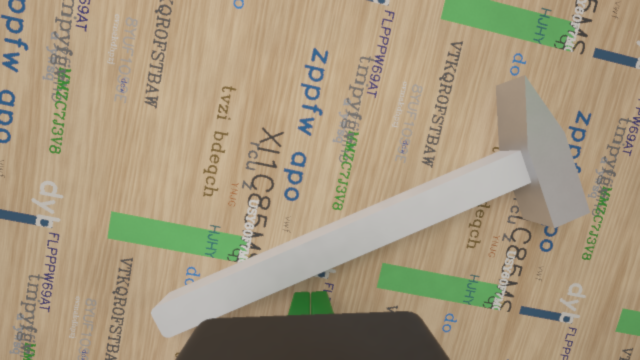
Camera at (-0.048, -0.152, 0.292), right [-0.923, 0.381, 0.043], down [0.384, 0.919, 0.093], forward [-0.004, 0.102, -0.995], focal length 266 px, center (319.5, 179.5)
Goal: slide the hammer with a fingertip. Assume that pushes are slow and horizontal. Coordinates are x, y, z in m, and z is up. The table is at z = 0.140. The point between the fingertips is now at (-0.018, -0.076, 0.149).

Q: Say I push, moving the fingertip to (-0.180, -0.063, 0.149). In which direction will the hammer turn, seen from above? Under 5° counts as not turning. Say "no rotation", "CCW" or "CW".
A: CCW

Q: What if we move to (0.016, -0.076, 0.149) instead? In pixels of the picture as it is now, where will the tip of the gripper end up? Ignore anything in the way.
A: (254, 324)
